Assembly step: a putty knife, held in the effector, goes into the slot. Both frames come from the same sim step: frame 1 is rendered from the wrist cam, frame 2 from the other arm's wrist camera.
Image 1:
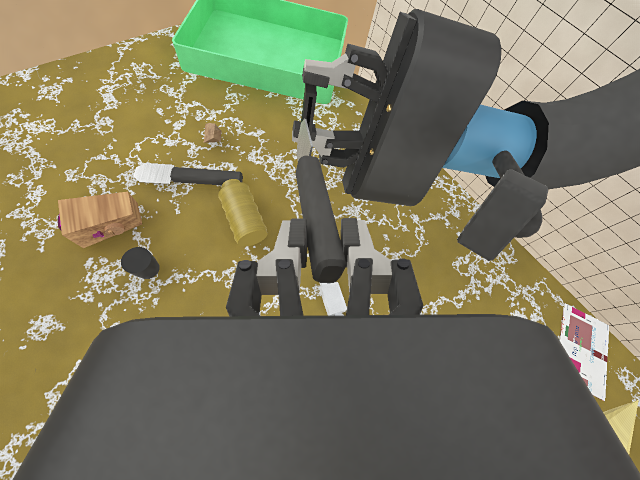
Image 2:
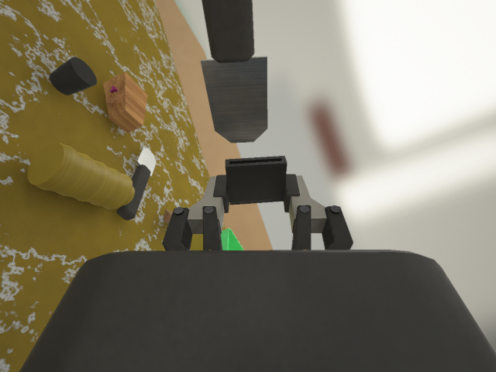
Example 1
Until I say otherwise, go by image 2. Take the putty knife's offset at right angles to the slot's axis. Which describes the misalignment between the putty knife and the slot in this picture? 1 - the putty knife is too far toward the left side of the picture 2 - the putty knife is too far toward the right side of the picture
1
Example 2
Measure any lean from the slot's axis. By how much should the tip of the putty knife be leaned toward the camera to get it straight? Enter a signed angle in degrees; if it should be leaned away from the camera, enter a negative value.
7.1°
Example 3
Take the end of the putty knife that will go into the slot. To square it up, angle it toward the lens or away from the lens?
Toward the lens
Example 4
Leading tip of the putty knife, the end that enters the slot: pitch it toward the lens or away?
Toward the lens
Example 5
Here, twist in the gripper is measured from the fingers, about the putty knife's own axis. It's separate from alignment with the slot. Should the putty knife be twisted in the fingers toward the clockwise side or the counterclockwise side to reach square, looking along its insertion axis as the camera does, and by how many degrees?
the counterclockwise side, 15.2 degrees
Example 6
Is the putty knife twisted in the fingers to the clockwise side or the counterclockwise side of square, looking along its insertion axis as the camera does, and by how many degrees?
the clockwise side, 15.2 degrees
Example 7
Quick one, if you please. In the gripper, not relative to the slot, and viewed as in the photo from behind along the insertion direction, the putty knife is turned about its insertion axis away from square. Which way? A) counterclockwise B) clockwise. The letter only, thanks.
B
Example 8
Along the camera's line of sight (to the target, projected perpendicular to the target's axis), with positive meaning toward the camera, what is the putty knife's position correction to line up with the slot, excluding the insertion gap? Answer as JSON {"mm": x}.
{"mm": 5}
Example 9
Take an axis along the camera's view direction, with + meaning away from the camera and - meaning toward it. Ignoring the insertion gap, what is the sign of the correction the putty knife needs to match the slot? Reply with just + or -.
-
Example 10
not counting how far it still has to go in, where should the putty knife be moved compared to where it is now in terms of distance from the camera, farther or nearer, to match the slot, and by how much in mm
nearer, 5 mm
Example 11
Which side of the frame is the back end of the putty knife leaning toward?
Left
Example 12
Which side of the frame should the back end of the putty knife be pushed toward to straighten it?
Right
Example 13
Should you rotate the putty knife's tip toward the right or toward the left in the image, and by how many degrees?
Toward the left, 2.0°
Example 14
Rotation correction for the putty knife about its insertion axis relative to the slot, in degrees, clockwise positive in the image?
-5.1
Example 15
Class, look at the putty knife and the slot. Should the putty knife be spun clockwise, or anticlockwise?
anticlockwise
